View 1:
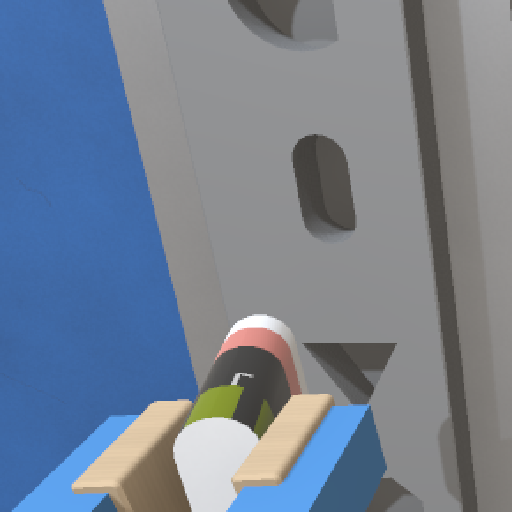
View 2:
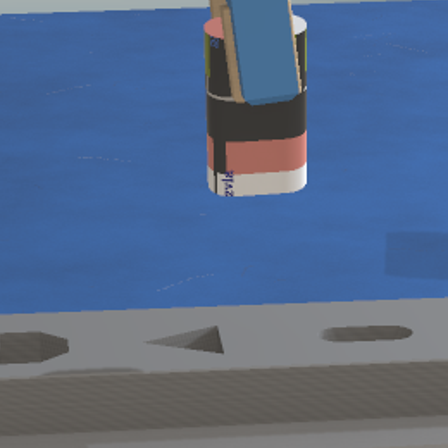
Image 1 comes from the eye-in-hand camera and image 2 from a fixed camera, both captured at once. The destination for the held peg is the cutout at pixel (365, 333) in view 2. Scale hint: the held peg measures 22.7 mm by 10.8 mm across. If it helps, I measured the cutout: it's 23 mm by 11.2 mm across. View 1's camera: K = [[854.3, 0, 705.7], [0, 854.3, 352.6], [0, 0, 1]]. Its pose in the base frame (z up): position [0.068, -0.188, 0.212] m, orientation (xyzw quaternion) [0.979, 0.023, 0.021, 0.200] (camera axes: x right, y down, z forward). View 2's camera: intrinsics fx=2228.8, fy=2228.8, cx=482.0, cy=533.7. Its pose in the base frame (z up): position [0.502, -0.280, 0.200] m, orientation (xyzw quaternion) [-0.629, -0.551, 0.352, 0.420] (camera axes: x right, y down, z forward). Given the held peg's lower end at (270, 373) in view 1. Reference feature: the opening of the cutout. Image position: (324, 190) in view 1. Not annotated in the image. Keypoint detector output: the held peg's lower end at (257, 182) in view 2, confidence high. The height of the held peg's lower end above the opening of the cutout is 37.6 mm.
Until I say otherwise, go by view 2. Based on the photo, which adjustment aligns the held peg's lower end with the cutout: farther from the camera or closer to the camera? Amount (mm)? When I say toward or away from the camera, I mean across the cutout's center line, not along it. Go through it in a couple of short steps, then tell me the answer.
View 2: tip at (257, 182), cutout at (365, 333)
View 1: tip at (270, 373), cutout at (324, 190)
Let g be the gap along the axis, d the offset away from view 2's camera, and s the offset to the right in view 2
s ≈ -24.8 mm
In view 2 it looks 34.5 mm out along the axis: 0.95 g + 0.32 d + 0.01 s = 34.5
In view 1 it looks 26.3 mm out along the axis: 0.42 g + 0.74 d - 0.52 s = 26.3
Solving: g = 37.7 mm, d = -3.3 mm
Answer: 3.3 mm farther
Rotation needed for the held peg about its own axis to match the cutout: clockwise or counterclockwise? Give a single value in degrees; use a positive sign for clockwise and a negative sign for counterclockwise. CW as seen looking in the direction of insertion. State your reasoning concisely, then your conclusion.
Across its tip, its midline runs from (208, 186) to (305, 179)
Matched to the cutout, that would run from (208, 184) to (305, 180)
So it's rolled about 3° counterclockwise
Answer: +3
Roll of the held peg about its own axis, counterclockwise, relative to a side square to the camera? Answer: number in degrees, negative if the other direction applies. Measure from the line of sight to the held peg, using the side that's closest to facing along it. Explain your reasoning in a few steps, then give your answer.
Across its tip, its midline runs from (208, 186) to (305, 179)
Square to the camera, that would run from (208, 182) to (306, 182)
So it's rolled about 8° counterclockwise
Answer: +8
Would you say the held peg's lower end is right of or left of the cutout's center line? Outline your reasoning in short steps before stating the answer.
Tip at (257, 182), cutout at (365, 333)
Gap along the axis ≈ 37.6 mm
Pushed straight in, it lands at (260, 338)
Its miss has a component of 104.7 px left
Scale that way ≈ 4.21 px/mm
Offset = 104.7 / 4.21 = 24.9 mm
Answer: Left
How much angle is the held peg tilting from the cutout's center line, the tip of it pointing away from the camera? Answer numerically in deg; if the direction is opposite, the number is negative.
+16
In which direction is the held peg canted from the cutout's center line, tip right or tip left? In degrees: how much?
1° left
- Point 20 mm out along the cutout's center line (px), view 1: (284, 213)
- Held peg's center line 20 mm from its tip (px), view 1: (252, 425)
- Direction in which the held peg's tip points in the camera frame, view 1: [-0.30, -0.39, 0.87]
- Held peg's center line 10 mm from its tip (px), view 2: (256, 144)
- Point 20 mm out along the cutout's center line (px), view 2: (365, 252)
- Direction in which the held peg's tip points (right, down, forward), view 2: [-0.05, 0.78, 0.63]
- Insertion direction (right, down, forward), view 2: [-0.02, 0.92, 0.40]
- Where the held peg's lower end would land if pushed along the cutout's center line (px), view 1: (344, 303)
